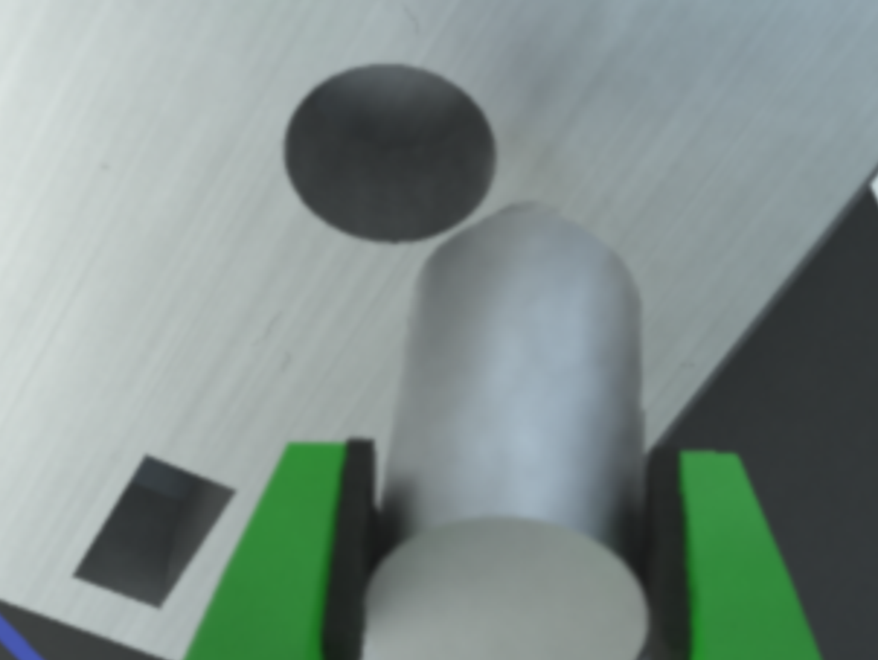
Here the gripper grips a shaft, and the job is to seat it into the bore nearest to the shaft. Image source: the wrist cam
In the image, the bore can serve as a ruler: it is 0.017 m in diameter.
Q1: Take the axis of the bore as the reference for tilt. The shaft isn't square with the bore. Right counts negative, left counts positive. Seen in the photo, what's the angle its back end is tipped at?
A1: 2.7°
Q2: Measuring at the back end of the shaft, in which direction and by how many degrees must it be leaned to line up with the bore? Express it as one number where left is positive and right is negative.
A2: -2.7°
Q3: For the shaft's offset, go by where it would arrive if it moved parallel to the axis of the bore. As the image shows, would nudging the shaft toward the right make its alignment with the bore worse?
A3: Yes
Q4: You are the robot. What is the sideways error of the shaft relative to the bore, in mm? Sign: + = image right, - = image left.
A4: +11.1 mm
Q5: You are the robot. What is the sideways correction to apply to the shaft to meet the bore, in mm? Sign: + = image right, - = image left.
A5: -11.1 mm
